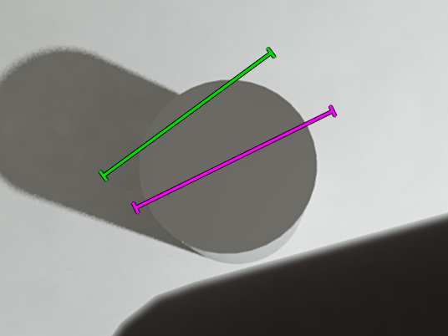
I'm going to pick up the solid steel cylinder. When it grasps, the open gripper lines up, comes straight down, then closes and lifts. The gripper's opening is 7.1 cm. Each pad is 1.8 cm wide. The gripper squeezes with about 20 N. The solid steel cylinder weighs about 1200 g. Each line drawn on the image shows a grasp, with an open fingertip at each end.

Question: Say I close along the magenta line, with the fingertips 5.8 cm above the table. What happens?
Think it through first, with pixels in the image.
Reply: Open fingertips: [135, 207] and [332, 111]
Way in: clear.
The fingers overlap it by 0.3 cm from their tips.
Width at the pads: 5.6 cm
Once gripped, the pads press on it head-on.
Weight: about 1200 g
Center of mass: [233, 181], 0.1 cm horizontally from the middle of where it's gripped
The pads can hold that.
Answer: It's held firmly, and lifts cleanly.
